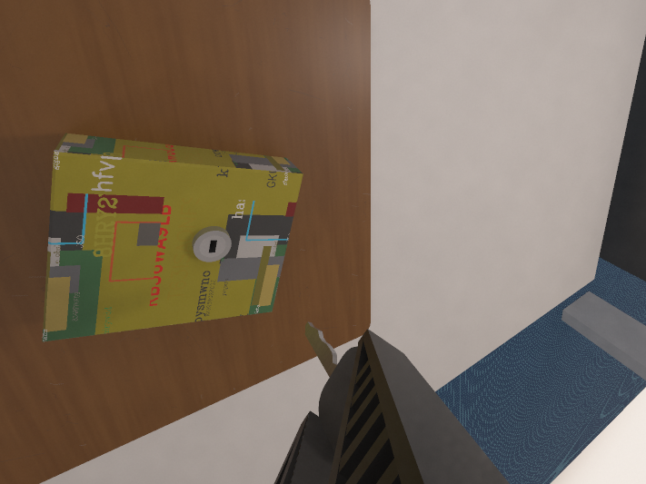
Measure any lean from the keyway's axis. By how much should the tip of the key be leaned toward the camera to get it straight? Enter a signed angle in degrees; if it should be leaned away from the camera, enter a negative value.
3°

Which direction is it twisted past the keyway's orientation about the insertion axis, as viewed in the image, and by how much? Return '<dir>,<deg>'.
clockwise,23

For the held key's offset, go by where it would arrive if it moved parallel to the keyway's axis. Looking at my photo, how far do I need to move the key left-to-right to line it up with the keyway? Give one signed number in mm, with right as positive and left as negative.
-23 mm

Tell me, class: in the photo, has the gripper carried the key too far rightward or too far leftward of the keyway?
It has carried it too far rightward.

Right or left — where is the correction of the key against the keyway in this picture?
Left

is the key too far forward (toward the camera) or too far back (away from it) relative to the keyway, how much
too far back, 18 mm

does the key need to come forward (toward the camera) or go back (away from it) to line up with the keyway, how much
forward, 18 mm
